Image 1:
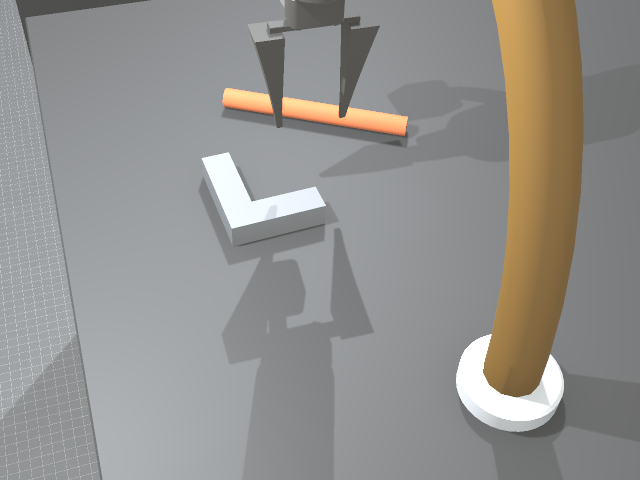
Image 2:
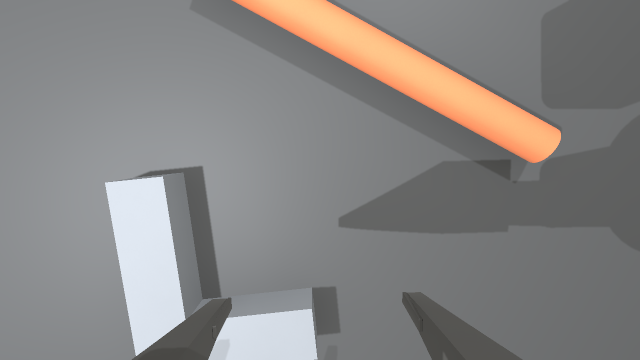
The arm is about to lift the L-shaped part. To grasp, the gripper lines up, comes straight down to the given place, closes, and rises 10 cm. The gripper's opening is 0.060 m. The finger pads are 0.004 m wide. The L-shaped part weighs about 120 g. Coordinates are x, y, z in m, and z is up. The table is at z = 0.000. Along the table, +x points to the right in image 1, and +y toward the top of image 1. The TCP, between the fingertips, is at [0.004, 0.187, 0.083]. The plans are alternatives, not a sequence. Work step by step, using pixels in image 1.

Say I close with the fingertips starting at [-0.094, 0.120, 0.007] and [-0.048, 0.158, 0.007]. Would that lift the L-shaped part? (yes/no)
Open fingertips: [211, 219] and [259, 195]
Their height above the table: 0.007 m
Way in: clear.
The fingers overlap it by 0.019 m from their tips.
Width at the pads: 0.032 m
Once gripped, the pads press on it about 20° from head-on.
Weight: about 120 g
Center of mass: [252, 203], 0.018 m horizontally from the middle of where it's gripped
The pads can hold that.
Answer: yes

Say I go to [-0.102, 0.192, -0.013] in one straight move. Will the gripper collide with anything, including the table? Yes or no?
Path of the gripper's tip: [310, 121] to [211, 184]
Height above the table: 0.083 m to -0.013 m
After 0.086 m, a finger hits the L-shaped part at [220, 164].
Answer: Yes
